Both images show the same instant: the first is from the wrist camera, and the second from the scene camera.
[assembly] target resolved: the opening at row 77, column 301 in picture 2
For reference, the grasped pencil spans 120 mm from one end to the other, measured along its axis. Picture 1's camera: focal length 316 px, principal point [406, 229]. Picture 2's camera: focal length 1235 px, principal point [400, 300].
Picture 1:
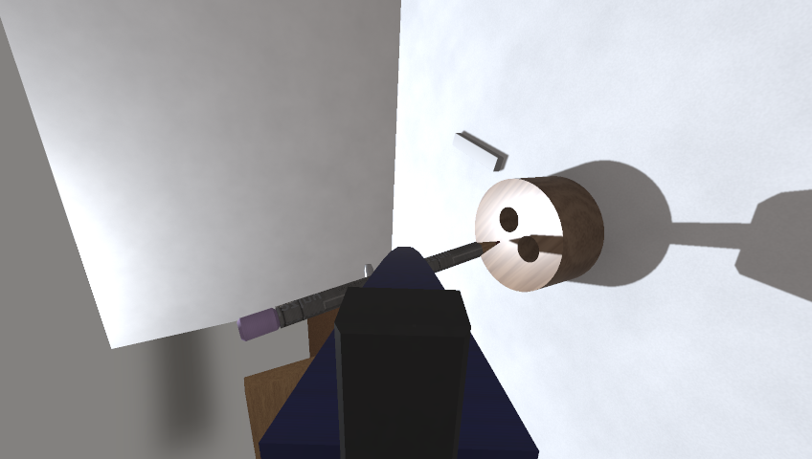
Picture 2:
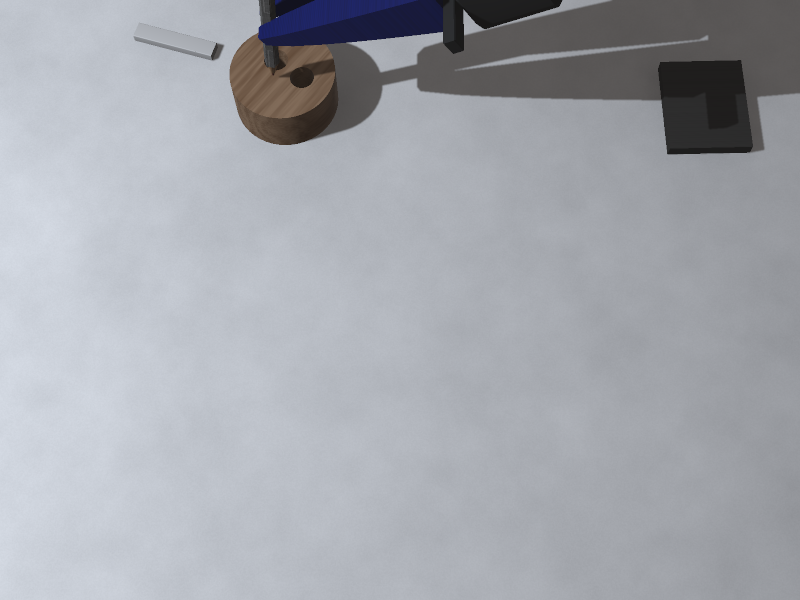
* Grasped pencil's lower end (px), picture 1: [499, 241]
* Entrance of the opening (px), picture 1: [527, 249]
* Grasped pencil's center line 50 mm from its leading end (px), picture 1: [417, 269]
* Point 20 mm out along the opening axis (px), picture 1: [496, 255]
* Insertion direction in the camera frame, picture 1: [0.88, -0.12, 0.46]
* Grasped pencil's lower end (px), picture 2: [273, 74]
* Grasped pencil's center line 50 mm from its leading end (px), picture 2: [269, 28]
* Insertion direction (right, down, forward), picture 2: [0.01, 0.37, 0.93]
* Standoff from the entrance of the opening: 3.7 mm
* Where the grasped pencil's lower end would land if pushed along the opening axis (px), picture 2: [274, 78]
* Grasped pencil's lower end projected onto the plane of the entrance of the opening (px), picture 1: [504, 240]

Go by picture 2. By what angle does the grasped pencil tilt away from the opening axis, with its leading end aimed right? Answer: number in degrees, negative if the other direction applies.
-3

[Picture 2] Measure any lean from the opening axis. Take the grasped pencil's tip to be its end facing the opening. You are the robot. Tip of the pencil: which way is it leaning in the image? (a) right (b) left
b

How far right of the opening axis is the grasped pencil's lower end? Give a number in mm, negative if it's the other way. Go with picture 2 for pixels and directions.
-14.6

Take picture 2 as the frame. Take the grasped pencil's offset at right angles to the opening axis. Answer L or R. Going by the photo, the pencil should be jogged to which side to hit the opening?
R

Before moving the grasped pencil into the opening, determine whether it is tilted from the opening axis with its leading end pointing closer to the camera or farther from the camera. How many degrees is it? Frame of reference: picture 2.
Farther, 6°

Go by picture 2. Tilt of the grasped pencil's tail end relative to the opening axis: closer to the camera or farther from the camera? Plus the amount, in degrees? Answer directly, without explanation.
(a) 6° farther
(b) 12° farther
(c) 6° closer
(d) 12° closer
c

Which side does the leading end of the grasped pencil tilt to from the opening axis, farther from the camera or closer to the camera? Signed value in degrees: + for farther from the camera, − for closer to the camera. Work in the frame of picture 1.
1

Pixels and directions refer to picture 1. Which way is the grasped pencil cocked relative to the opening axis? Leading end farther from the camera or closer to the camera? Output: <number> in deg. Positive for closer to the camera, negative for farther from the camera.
-1
